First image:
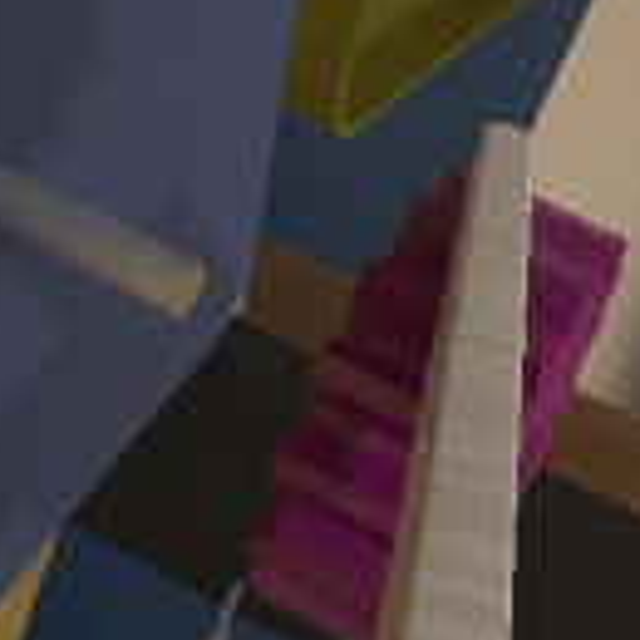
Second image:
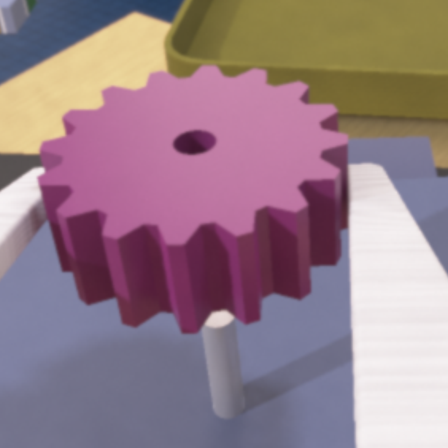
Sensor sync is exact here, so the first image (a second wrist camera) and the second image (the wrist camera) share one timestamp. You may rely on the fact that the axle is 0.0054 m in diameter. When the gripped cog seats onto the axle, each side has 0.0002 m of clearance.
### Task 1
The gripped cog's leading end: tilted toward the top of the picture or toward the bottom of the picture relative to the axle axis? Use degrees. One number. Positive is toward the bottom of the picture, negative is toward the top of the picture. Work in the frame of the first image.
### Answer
0
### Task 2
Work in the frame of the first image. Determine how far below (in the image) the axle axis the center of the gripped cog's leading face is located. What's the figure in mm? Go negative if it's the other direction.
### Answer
+0.1
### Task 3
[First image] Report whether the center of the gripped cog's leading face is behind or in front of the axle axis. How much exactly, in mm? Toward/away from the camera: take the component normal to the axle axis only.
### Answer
0.1 mm in front
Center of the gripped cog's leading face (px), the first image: (367, 383)
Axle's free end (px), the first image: (188, 291)
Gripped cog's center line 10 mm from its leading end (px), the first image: (471, 434)
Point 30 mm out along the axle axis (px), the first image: (490, 441)
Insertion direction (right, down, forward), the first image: [-0.90, -0.43, 0.06]
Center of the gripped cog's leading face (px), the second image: (205, 227)
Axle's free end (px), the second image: (217, 314)
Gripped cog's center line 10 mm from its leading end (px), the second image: (198, 171)
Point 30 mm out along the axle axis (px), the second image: (197, 161)
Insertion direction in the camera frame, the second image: [0.01, 0.81, 0.59]
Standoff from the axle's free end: 18.3 mm
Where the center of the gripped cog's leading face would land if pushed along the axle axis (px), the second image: (217, 315)
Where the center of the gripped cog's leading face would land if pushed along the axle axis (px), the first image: (187, 292)
